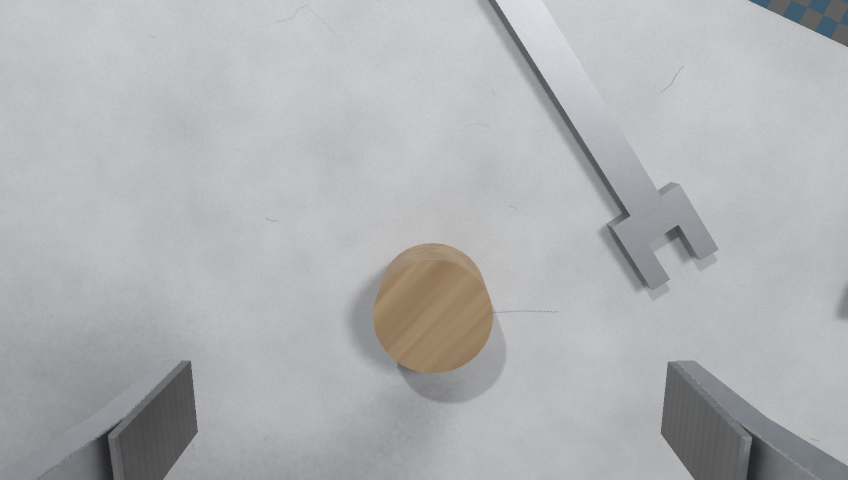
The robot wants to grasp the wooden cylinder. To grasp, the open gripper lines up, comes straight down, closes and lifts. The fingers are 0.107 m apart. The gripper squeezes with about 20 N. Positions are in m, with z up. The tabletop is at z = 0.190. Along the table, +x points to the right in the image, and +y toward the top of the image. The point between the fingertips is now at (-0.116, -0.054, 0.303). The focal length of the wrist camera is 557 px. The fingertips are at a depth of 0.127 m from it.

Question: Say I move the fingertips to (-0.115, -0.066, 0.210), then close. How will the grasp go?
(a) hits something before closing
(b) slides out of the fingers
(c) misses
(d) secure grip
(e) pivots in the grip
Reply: d
